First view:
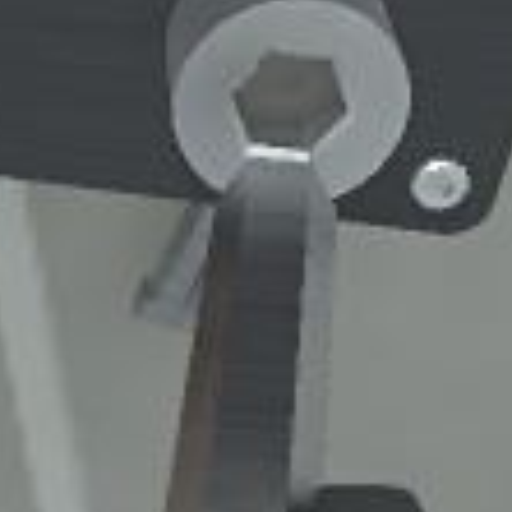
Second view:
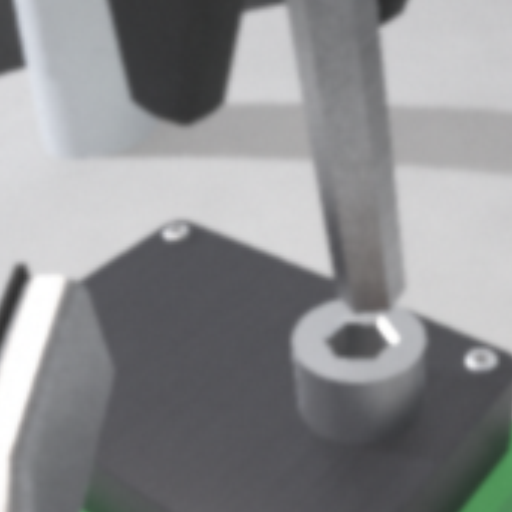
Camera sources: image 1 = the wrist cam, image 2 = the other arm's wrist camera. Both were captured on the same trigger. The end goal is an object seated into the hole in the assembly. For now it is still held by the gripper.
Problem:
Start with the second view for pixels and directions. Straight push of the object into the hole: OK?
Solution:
No. Tilt the object's rear end 5 deg right and 7 deg farther from the camera, pivoting on its tip. Twist it 7 deg clockwise, as seen from its rear end. Move the object 1.8 mm left and 2.9 mm farther from the camera. Then push it straight in.
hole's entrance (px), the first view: (290, 107)
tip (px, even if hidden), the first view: (276, 201)
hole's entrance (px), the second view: (358, 337)
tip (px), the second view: (371, 294)
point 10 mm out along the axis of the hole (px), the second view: (357, 276)
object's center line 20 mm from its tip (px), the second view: (353, 163)
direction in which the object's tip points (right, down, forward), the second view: [0.09, 0.65, 0.75]
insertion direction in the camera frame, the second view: [0.00, 0.74, 0.67]
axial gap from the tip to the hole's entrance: 9.3 mm
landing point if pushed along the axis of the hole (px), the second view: (372, 351)
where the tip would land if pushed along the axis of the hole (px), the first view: (265, 141)
